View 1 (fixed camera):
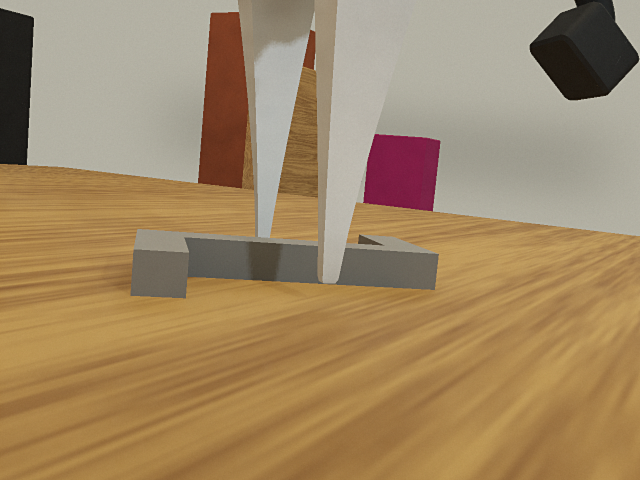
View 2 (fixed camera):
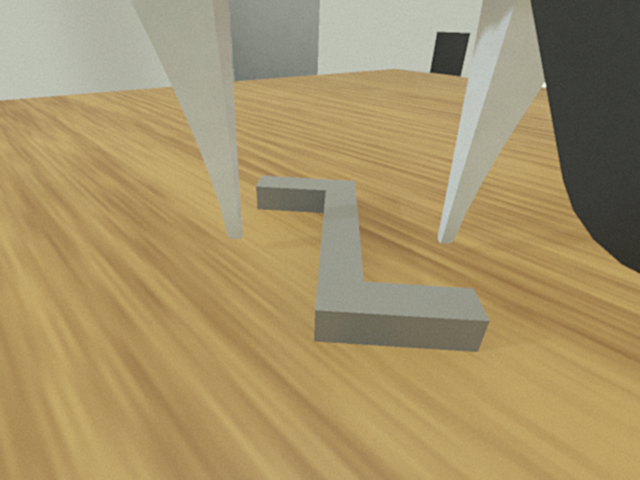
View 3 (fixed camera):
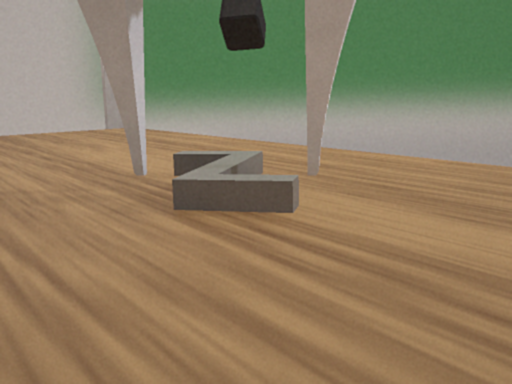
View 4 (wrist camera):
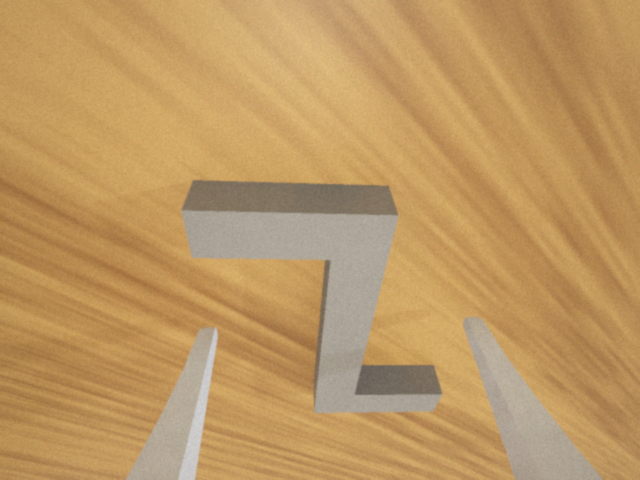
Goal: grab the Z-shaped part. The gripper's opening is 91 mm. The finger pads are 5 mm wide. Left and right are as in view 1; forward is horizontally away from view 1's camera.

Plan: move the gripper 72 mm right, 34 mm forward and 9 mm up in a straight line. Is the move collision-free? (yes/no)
yes
